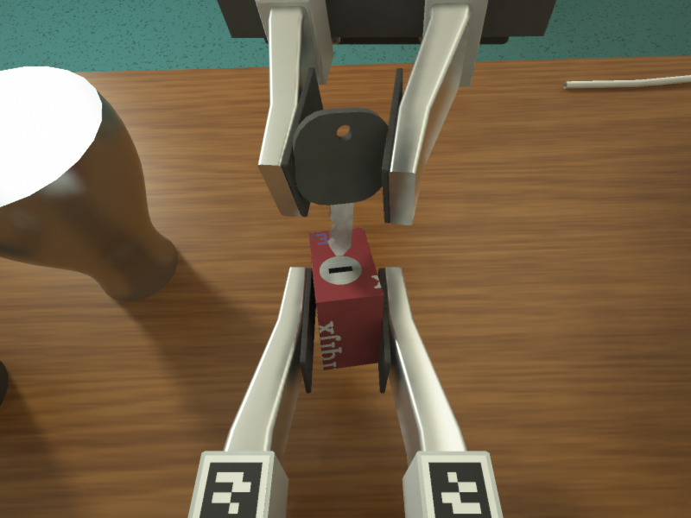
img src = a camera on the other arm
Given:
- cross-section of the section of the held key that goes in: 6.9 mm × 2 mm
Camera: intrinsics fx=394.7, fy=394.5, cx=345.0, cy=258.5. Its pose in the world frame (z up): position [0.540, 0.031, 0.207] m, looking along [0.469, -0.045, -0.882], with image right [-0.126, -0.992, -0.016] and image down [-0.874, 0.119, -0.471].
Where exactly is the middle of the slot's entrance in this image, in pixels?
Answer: (340,269)

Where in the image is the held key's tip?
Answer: (338,253)

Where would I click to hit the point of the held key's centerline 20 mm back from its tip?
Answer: (340,196)

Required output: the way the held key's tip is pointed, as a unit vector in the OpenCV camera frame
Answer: [-0.04, 0.77, 0.64]

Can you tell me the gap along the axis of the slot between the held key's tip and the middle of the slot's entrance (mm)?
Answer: 4.0

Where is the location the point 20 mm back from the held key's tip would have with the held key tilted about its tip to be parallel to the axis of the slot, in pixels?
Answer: (336,197)

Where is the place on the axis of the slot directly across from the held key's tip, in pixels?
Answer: (340,260)

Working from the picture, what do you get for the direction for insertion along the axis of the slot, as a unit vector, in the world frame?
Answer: [-0.36, 0.04, -0.93]

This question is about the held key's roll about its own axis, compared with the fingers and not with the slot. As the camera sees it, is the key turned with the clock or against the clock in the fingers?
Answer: against

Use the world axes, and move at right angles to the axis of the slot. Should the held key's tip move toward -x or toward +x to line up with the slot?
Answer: -x

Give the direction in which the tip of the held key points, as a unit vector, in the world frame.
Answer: [-0.36, 0.10, -0.93]

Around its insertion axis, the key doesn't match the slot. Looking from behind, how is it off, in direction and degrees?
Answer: Counter-clockwise by 6°

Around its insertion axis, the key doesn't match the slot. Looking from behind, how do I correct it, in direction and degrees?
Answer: Clockwise by 6°

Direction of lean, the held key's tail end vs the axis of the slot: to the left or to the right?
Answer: Right

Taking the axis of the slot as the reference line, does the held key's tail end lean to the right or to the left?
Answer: Right

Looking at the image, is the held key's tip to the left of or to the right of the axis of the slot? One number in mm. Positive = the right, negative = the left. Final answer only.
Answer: -0.3

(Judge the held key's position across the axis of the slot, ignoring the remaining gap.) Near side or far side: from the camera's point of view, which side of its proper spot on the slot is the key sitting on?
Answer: Far side

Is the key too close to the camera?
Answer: No.
